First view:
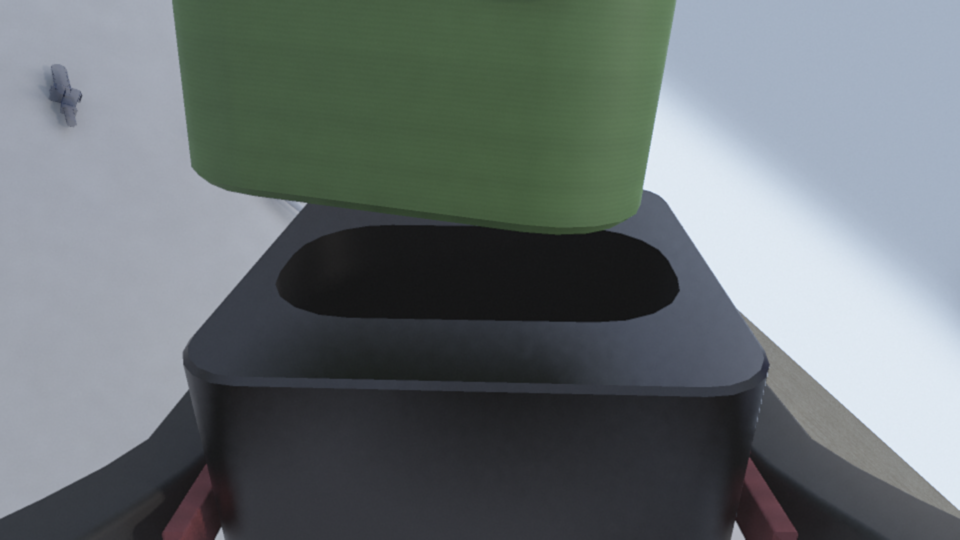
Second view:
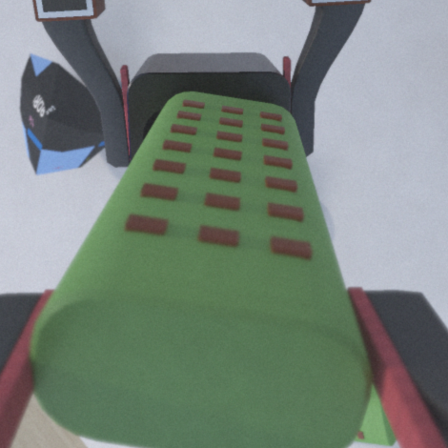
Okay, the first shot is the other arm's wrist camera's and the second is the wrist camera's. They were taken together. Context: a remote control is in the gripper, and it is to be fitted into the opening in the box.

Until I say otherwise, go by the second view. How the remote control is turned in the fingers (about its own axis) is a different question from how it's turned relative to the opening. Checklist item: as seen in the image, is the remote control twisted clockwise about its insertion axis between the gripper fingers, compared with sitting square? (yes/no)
Yes

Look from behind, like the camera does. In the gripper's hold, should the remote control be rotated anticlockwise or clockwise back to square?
It should be rotated anticlockwise by 9 degrees.

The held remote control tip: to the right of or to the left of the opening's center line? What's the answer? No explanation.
right

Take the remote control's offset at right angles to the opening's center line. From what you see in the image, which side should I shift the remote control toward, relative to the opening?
The left

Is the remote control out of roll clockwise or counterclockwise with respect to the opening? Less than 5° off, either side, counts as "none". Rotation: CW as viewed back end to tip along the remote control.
clockwise

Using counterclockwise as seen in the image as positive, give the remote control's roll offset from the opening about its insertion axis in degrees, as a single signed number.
-9

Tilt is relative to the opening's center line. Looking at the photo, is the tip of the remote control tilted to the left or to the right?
To the right.

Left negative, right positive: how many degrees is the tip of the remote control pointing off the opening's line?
4°

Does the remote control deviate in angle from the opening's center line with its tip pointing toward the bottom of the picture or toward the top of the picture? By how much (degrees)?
1° up

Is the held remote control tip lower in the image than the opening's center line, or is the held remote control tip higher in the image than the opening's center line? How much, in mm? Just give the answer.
5.2 mm higher

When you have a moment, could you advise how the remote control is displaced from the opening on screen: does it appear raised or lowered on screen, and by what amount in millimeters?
Raised, 5.2 mm
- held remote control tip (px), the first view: [419, 179]
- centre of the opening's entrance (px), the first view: [477, 265]
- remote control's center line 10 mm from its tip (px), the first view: [423, 54]
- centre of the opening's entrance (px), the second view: [209, 144]
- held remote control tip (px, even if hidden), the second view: [227, 134]
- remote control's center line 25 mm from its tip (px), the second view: [224, 162]
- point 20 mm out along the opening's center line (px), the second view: [210, 163]
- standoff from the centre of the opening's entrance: 10.3 mm
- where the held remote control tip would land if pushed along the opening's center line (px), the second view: [226, 125]
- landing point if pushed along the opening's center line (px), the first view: [424, 289]

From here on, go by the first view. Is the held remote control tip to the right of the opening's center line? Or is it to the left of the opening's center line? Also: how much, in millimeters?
5.0 mm left
